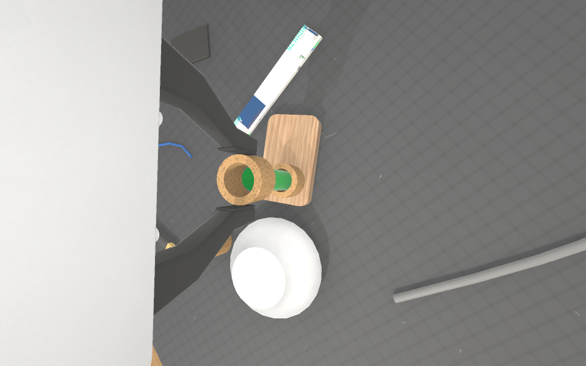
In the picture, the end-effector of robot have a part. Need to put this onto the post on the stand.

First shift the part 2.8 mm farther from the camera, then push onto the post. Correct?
Not yet. Tilt the part's back end 4 degrees up in the image and 3 degrees farther from the camera, pivoting on its leading end. Then make that move, and push it straight on.
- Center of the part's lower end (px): (255, 178)
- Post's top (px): (252, 178)
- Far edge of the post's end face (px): (241, 177)
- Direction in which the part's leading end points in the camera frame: [0.31, -0.06, 0.95]
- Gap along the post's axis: 1.6 mm
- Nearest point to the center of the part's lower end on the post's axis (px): (251, 178)
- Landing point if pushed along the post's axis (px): (256, 178)
